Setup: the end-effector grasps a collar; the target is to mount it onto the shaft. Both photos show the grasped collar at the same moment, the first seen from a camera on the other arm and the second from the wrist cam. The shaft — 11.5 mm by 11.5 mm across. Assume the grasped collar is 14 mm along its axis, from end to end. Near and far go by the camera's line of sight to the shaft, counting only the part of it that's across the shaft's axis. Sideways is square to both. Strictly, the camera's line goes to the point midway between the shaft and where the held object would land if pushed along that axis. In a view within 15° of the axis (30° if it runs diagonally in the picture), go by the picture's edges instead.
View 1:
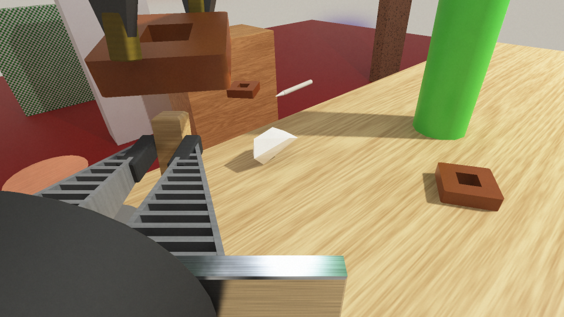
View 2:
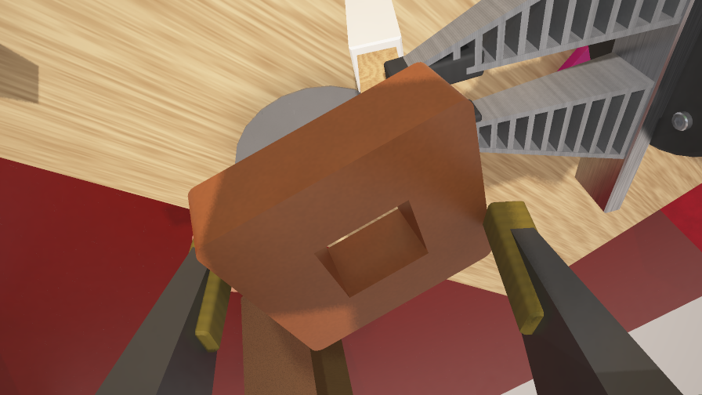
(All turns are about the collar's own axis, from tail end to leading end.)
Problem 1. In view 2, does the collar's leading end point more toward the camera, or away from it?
Away
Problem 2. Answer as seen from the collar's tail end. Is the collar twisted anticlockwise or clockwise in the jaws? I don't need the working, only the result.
Anticlockwise
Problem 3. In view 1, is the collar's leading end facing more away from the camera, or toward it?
Away
